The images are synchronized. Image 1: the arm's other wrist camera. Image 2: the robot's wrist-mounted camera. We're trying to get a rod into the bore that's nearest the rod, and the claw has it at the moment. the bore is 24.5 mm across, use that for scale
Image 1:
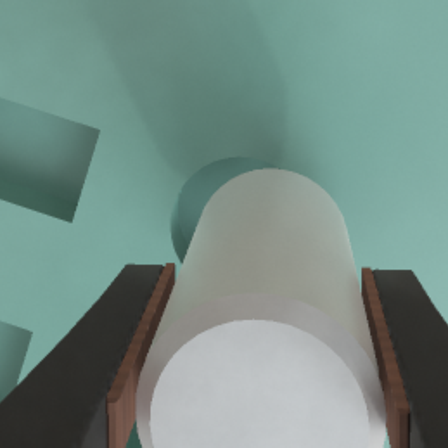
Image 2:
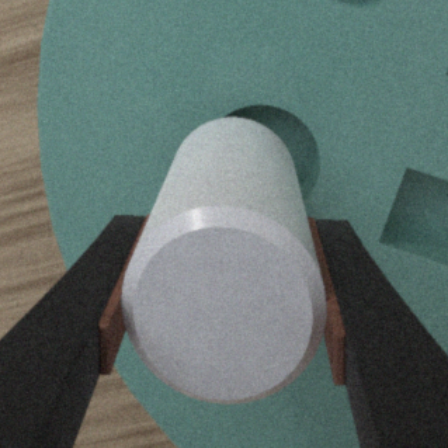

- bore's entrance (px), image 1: (240, 227)
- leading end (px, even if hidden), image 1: (272, 239)
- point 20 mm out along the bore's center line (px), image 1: (235, 265)
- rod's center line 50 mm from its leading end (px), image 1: (258, 418)
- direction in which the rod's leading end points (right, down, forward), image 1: [0.09, -0.07, 0.99]
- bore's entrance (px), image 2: (261, 161)
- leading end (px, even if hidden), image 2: (233, 175)
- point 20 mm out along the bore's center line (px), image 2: (259, 199)
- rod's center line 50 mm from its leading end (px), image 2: (222, 308)
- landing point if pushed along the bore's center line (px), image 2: (235, 162)
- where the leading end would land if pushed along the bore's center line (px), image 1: (271, 226)

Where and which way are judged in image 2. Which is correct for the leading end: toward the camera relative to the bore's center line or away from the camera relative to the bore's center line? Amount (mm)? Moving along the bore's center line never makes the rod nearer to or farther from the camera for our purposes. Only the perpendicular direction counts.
away, 1 mm

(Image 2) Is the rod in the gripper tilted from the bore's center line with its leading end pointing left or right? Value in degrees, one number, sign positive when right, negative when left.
-1

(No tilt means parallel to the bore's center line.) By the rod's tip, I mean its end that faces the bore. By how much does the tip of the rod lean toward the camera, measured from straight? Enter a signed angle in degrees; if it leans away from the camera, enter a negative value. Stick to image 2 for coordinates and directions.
-3°

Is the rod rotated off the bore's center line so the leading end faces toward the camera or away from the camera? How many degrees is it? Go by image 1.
toward, 3°

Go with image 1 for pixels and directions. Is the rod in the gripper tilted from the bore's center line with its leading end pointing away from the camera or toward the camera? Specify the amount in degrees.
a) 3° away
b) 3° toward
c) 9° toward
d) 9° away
b

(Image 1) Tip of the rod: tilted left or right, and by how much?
Right by 2°

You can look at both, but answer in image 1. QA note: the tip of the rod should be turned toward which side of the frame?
Left

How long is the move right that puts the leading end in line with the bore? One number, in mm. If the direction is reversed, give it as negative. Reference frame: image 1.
-5
